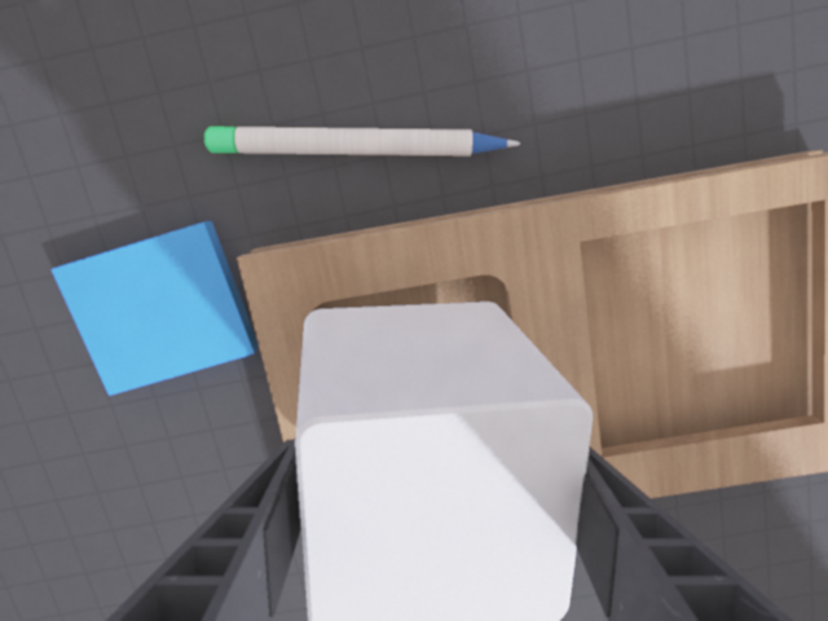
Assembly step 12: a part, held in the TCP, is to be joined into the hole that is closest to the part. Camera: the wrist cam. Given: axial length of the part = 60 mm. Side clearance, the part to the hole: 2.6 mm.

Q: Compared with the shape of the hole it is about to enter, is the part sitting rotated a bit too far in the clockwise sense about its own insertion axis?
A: Yes
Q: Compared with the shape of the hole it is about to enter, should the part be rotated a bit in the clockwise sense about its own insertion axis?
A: No
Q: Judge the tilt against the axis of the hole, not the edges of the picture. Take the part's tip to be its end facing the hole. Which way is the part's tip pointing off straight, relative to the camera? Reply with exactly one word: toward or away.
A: toward
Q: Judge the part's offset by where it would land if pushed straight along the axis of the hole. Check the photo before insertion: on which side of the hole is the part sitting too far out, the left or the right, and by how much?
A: The left, 5 mm
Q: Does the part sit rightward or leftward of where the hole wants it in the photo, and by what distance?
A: Leftward, 5 mm
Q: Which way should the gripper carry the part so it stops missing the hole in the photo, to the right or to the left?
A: It should carry it to the right.
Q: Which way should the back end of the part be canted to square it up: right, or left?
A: It should be canted left.
